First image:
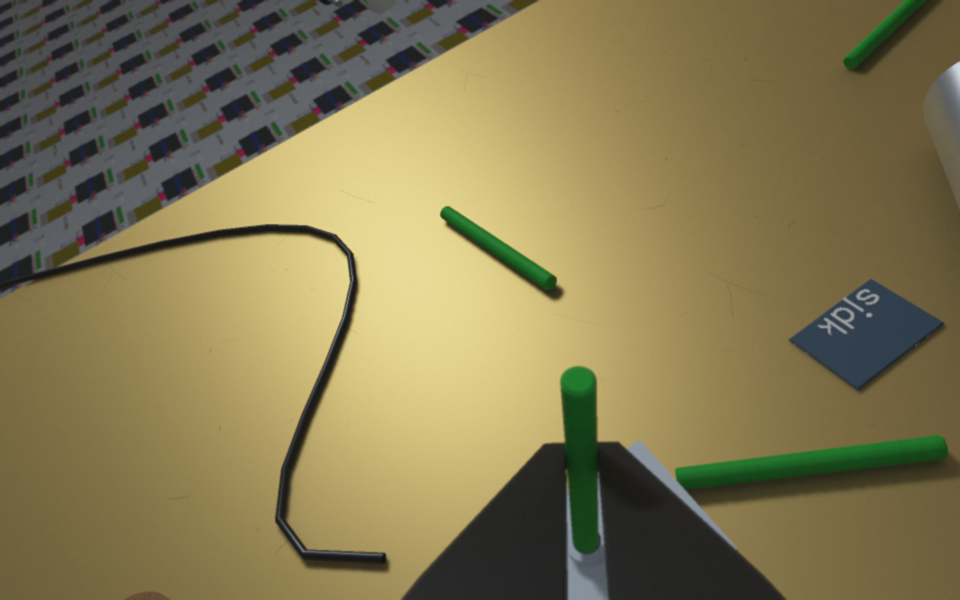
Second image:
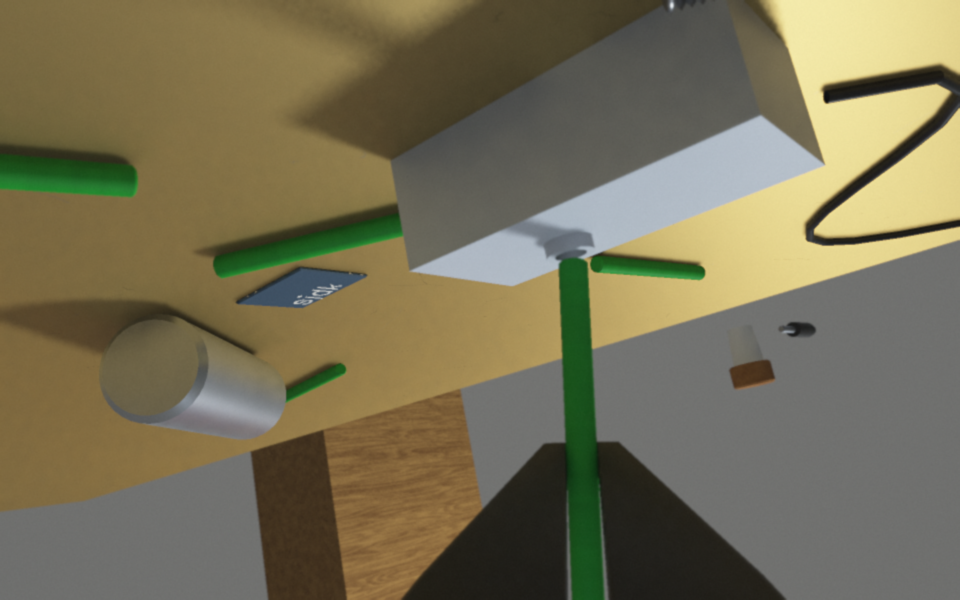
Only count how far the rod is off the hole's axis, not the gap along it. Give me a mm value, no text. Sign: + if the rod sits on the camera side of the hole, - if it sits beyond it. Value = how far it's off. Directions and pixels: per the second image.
0.9

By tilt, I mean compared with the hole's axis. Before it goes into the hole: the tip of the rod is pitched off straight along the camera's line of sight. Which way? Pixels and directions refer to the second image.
Away from the lens

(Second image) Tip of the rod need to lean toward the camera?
Yes

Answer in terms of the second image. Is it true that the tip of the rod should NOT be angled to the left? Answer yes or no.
no

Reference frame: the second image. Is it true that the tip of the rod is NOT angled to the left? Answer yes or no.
yes

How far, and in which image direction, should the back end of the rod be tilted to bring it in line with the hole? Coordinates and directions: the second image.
10° to the right
